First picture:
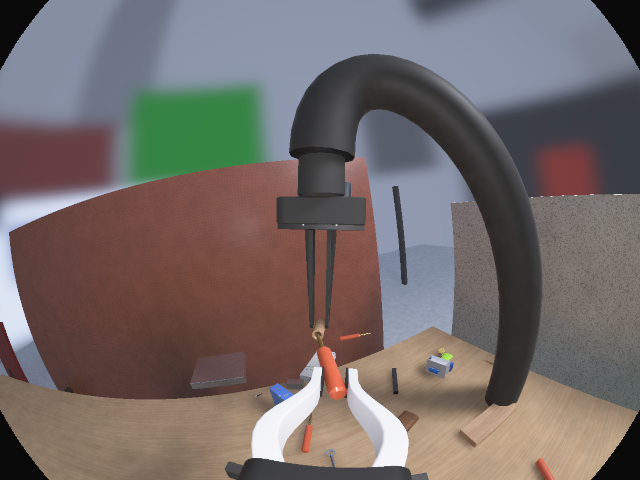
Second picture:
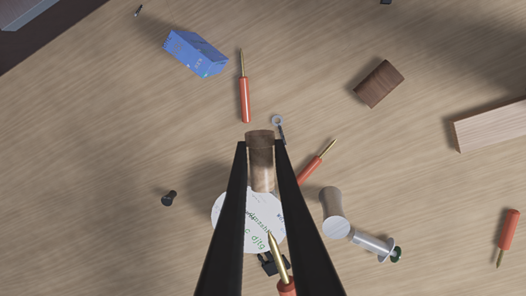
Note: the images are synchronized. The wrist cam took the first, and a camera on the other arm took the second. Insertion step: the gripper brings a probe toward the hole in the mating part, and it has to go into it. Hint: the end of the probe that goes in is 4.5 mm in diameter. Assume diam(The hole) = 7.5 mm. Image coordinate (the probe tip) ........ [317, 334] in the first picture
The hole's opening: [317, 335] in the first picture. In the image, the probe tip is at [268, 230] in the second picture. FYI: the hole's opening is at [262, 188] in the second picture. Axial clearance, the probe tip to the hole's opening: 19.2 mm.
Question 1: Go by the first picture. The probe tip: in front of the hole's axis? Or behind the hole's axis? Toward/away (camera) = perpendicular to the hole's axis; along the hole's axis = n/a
In front
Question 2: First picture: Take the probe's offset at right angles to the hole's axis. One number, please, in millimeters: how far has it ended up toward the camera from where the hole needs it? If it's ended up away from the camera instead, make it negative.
+10.9 mm
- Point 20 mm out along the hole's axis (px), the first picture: [315, 343]
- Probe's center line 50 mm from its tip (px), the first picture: [326, 361]
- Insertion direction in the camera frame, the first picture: [0.09, -0.04, 1.00]
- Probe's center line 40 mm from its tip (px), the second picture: [289, 289]
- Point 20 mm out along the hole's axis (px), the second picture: [264, 221]
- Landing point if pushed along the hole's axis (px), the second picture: [266, 196]
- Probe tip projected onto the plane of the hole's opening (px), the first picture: [319, 326]
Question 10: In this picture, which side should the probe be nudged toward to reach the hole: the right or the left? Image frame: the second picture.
It should be nudged toward the left.
